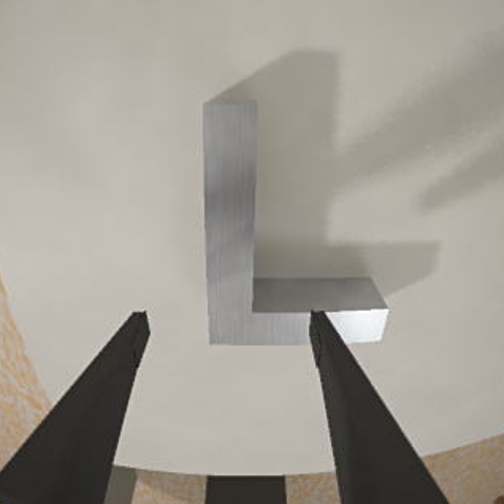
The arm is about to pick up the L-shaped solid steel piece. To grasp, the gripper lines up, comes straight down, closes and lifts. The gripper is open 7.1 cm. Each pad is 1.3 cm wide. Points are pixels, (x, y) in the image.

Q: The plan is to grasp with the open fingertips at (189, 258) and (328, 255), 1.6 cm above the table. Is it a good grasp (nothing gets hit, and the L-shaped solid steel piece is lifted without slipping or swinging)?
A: Yes
